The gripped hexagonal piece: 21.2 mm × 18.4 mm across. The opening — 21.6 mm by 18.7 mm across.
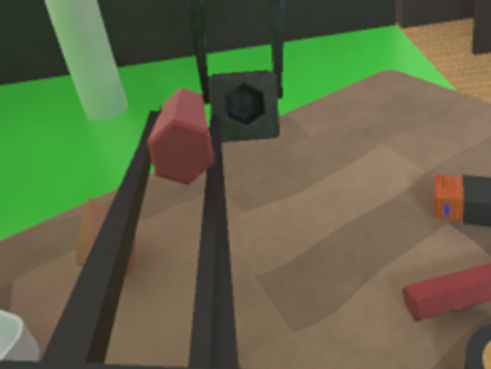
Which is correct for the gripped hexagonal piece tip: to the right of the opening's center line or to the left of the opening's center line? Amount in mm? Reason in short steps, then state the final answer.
Tip at [185, 107], opening at [245, 105]
Gap along the axis ≈ 0.8 mm
Pushed straight in, it lands at [186, 107]
Its miss has a component of 59.5 px to the left
Scale that way ≈ 1.98 px/mm
Offset = 59.5 / 1.98 = 30.1 mm
=> left, 30.1 mm
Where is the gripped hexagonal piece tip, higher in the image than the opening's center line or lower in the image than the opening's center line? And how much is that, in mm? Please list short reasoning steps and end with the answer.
Tip at [185, 107], opening at [245, 105]
Gap along the axis ≈ 0.8 mm
Pushed straight in, it lands at [186, 107]
Its miss has a component of 1.8 px toward the bottom of the picture
Scale that way ≈ 1.96 px/mm
Offset = 1.8 / 1.96 = 0.9 mm
=> lower, 0.9 mm
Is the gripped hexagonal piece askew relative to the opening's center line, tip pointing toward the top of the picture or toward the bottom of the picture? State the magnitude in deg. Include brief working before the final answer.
Tip at [185, 107]
50 mm back along its center line: [183, 127]
If it were straight, that would be at [175, 125]
The difference has a component of 2.7 px toward the bottom of the picture
At about 2.54 px/mm, that's 2.7 / 2.54 = 1.1 mm
Its tail end leans asin(1.1 / 50) = 1° that way, so its tip points toward the top of the picture
=> up, 1°
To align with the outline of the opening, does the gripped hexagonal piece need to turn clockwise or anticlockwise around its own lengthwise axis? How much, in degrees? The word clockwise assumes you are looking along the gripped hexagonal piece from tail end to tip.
clockwise, 7°
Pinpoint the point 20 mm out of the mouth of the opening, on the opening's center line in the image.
[247, 110]
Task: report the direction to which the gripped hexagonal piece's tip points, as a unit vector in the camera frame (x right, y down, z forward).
[-0.12, -0.14, 0.98]
